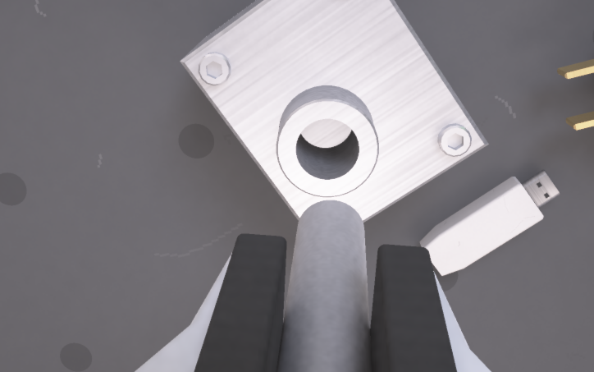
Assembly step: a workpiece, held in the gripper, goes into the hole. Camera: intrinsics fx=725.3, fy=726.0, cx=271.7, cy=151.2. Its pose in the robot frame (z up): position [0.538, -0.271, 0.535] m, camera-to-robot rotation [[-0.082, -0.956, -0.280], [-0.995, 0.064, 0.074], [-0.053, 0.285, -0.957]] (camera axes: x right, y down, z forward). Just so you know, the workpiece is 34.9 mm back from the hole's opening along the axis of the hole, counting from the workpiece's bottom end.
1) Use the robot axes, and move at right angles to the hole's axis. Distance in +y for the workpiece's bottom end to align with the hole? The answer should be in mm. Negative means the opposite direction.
-0.3
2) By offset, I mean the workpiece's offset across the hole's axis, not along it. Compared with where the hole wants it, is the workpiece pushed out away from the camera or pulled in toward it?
Pushed out
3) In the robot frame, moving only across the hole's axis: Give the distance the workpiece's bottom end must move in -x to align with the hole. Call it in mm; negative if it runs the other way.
-2.5
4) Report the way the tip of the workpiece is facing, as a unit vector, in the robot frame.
[0.04, -0.05, -1.00]
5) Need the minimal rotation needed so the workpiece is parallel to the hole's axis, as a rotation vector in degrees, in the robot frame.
[3, 2, 0]
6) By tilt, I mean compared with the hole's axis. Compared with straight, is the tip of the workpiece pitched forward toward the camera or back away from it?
The tip is pitched forward toward the camera.
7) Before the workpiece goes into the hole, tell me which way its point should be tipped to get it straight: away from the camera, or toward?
Away
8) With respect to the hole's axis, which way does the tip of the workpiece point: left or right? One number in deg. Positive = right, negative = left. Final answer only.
3
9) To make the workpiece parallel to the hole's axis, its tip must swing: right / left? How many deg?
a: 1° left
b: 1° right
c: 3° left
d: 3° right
c
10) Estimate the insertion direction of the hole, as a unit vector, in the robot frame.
[0.00, 0.00, -1.00]
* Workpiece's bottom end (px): (330, 230)
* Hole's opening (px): (327, 149)
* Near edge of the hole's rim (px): (325, 118)
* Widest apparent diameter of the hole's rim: 64 px
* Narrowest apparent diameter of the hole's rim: 60 px
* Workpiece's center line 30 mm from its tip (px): (325, 345)
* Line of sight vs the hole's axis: 16°
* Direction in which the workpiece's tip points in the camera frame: [0.10, -0.33, 0.94]
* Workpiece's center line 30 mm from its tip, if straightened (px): (337, 334)
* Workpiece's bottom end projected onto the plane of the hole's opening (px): (326, 162)
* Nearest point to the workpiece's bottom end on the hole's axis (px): (332, 214)
